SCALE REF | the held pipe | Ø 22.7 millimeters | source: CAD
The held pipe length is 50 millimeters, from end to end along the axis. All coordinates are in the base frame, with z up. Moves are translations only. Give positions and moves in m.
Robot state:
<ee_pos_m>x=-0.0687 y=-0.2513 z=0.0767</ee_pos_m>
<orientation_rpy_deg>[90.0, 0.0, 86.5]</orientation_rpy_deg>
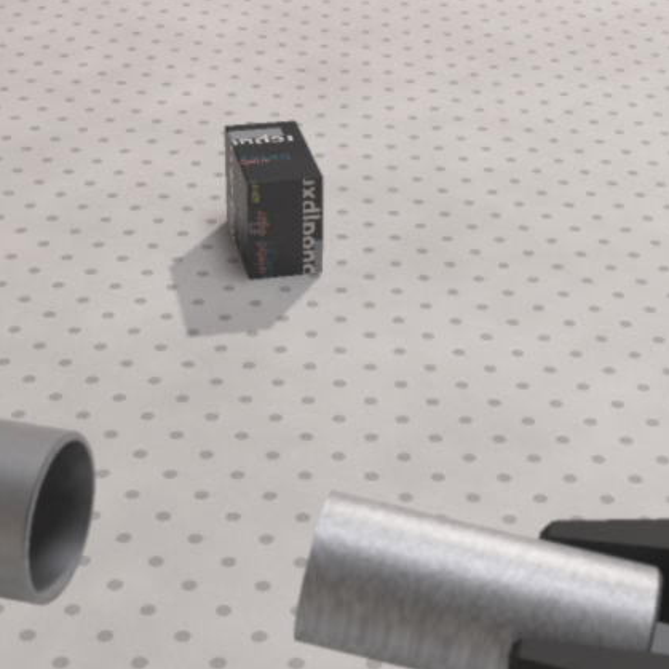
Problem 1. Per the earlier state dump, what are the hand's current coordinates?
x=-0.0687 y=-0.2513 z=0.0767
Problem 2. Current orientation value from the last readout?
[90.0, 0.0, 86.5]
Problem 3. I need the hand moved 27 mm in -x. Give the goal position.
x=-0.0957 y=-0.2513 z=0.0767
